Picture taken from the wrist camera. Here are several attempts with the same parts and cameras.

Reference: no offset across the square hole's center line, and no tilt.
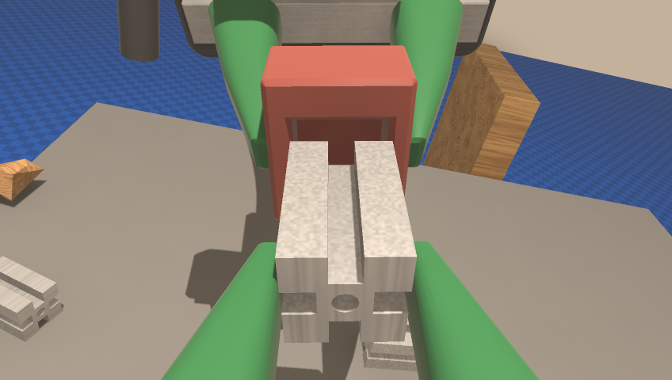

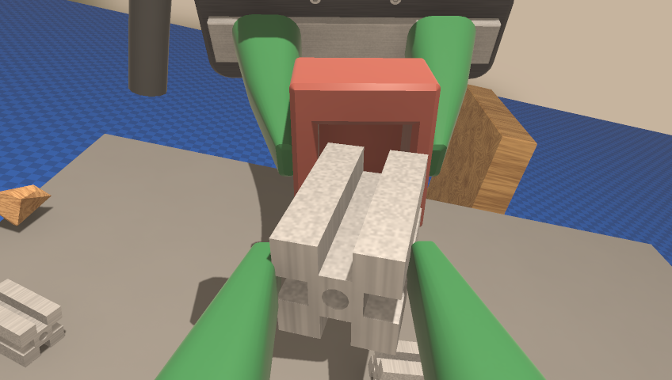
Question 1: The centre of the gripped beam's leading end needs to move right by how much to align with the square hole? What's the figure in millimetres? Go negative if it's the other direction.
-2.6
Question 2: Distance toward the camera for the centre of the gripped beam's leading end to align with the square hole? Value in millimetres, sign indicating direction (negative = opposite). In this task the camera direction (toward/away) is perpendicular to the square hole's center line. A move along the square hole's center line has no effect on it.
0.8
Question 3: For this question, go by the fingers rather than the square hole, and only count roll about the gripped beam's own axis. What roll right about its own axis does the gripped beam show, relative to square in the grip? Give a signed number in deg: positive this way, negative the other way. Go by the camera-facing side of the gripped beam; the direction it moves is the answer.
0
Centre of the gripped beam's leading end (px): (374, 190)
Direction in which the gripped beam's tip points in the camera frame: [0.26, -0.53, 0.81]

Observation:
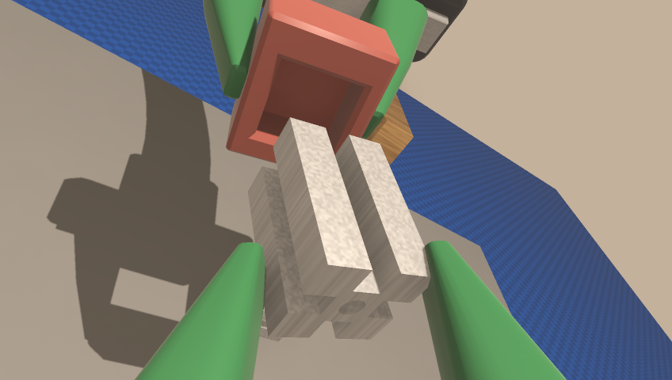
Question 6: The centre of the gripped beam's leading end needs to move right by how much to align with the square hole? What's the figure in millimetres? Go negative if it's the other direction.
0.1
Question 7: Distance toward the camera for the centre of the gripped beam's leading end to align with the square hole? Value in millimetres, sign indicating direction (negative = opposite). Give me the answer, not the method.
-0.2
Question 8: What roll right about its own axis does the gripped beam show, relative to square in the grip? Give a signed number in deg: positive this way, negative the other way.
30
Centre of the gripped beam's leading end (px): (313, 167)
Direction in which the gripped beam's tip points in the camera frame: [-0.23, -0.73, 0.65]

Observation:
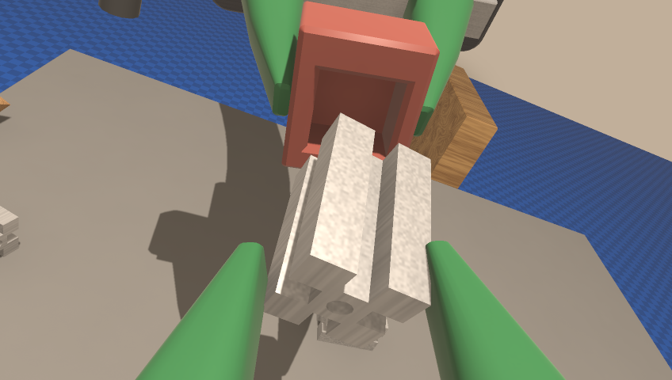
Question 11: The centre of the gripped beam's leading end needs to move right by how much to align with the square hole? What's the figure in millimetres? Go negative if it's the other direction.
0.0
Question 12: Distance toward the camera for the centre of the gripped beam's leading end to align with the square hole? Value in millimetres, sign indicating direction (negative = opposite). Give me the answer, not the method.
-0.1
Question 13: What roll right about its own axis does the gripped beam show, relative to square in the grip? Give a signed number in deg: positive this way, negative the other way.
28
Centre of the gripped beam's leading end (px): (360, 168)
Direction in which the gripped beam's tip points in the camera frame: [0.14, -0.72, 0.68]

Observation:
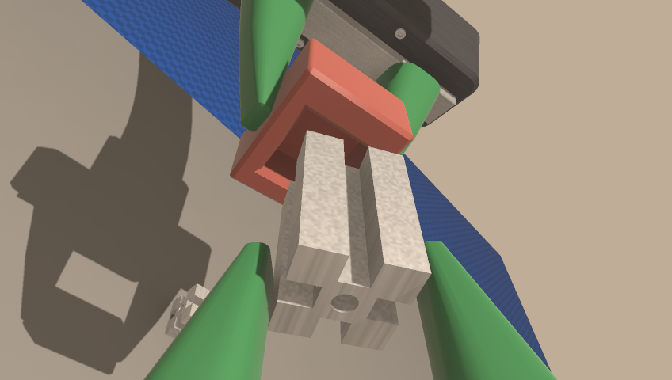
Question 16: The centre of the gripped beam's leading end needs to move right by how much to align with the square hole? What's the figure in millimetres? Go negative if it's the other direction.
-7.6
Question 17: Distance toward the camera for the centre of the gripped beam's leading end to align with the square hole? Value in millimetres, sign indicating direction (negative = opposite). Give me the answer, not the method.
-11.0
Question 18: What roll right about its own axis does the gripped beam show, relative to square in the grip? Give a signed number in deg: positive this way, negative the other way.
18
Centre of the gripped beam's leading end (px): (340, 182)
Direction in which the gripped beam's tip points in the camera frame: [-0.01, -0.60, 0.80]

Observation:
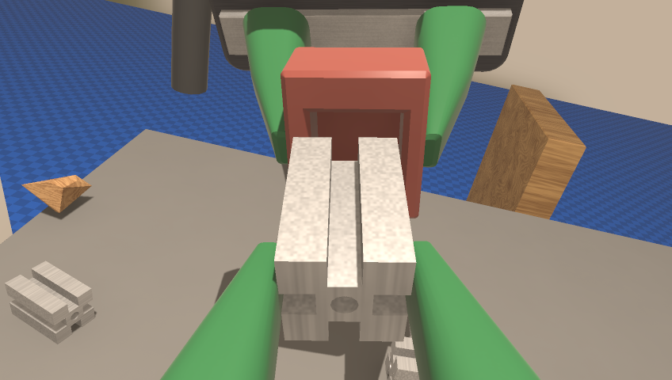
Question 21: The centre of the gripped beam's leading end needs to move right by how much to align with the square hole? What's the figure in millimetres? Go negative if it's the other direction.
3.0
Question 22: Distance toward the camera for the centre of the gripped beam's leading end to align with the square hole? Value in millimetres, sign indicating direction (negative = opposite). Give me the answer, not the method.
-0.5
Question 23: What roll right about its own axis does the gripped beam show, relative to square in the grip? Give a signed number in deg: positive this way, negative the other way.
0
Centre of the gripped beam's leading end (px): (344, 177)
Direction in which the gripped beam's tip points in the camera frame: [0.01, -0.64, 0.77]

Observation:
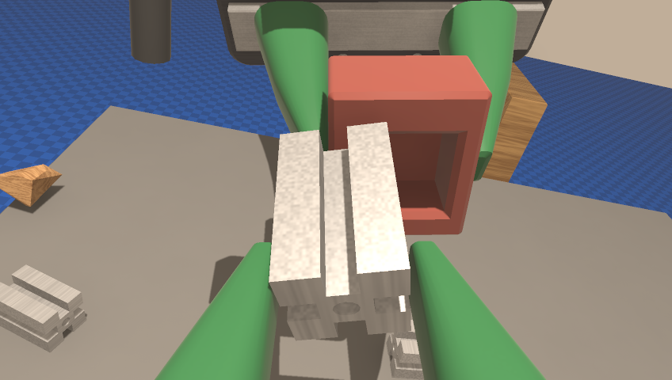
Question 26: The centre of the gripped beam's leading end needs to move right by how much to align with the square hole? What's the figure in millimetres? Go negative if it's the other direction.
19.3
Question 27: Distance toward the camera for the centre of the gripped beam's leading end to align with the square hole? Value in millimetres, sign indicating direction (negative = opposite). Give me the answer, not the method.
-10.3
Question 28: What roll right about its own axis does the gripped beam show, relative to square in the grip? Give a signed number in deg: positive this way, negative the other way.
-7
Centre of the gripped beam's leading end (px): (339, 165)
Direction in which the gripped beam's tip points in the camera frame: [-0.03, -0.75, 0.67]

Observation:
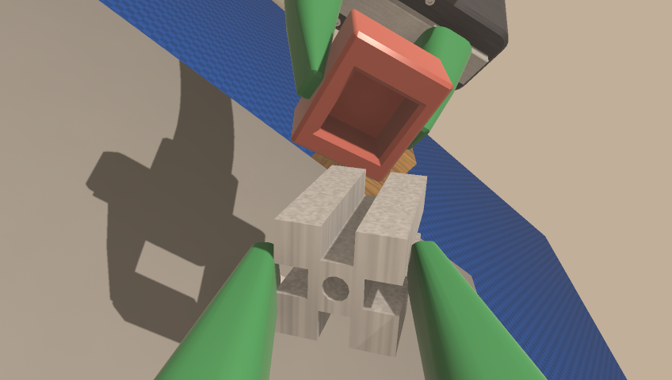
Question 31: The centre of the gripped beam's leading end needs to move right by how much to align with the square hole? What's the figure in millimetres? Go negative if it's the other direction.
2.2
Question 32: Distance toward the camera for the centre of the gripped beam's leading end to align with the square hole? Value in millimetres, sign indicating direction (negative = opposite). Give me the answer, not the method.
2.7
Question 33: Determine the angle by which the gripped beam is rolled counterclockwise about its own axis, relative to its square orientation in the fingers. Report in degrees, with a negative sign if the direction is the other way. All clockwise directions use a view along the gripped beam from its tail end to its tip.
-3
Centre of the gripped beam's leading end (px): (375, 215)
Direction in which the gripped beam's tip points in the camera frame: [0.27, -0.31, 0.91]
